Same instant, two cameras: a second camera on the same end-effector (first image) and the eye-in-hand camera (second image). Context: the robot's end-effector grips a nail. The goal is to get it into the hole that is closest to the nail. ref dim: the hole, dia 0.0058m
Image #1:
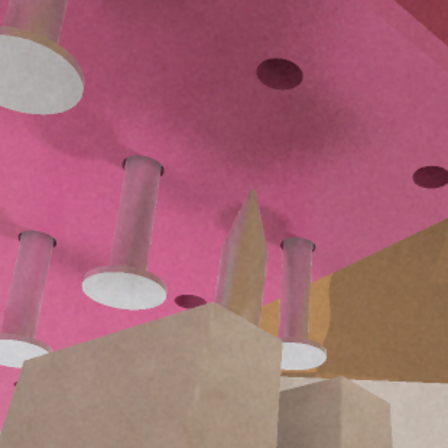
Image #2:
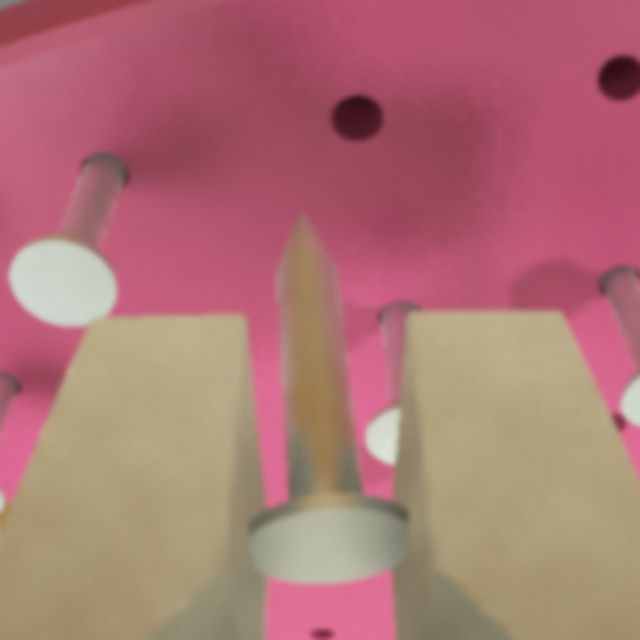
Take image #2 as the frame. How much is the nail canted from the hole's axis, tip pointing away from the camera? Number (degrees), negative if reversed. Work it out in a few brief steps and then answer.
Tip at (301, 215)
30 mm back along its center line: (329, 541)
If it were straight, that would be at (294, 514)
The difference has a component of 31.0 px further from the camera
At about 9.18 px/mm, that's 31.0 / 9.18 = 3.4 mm
Its rear end leans asin(3.4 / 30) = 7° that way, so its tip points nearer to the camera
So: -7

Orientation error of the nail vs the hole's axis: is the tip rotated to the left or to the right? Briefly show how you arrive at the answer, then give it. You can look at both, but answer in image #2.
Tip at (301, 215)
30 mm back along its center line: (329, 541)
If it were straight, that would be at (294, 514)
The difference has a component of 32.1 px to the right
At about 16.81 px/mm, that's 32.1 / 16.81 = 1.9 mm
Its rear end leans asin(1.9 / 30) = 4° that way, so its tip points to the left
So: left

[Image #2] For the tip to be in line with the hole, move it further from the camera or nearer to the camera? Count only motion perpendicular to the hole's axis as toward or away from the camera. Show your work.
Image #2: tip at (301, 215), hole at (357, 118)
Image #1: tip at (252, 190), hole at (279, 74)
Let g be the gap along the axis, d the offset away from image #2's camera, and s the offset to the right in image #2
s ≈ -5.6 mm
In image #2 it looks 7.7 mm out along the axis: 0.46 g + 0.88 d + 0.06 s = 7.7
In image #1 it looks 12.5 mm out along the axis: 0.75 g + 0.44 d + 0.5 s = 12.5
Solving: g = 21.7 mm, d = -2.2 mm
So: further

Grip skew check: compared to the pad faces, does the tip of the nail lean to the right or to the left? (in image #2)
left

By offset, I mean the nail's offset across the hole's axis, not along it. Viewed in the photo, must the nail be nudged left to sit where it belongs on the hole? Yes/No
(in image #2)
No
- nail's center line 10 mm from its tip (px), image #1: (242, 274)
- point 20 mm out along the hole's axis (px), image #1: (270, 207)
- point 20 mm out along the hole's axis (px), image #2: (367, 223)
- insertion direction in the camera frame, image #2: [0.01, -0.71, 0.70]
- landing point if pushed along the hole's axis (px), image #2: (304, 101)
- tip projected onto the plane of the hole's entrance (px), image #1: (265, 39)

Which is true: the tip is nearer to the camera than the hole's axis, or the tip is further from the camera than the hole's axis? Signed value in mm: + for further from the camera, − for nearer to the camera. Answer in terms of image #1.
-5.7

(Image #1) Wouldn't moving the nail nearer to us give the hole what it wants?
No
